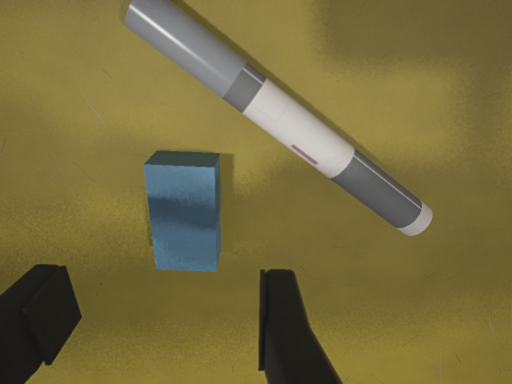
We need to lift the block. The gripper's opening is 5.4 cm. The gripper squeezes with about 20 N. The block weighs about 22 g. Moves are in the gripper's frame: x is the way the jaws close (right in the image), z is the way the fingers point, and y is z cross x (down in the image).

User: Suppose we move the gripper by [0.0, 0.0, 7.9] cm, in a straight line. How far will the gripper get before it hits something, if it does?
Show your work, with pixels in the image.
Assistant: Path of the gripper's tip: [166, 293] to [208, 183]
Height above the table: 6.3 cm to -1.5 cm
After 6.4 cm, a finger hits the table at [263, 178].
Answer: About 6.4 cm
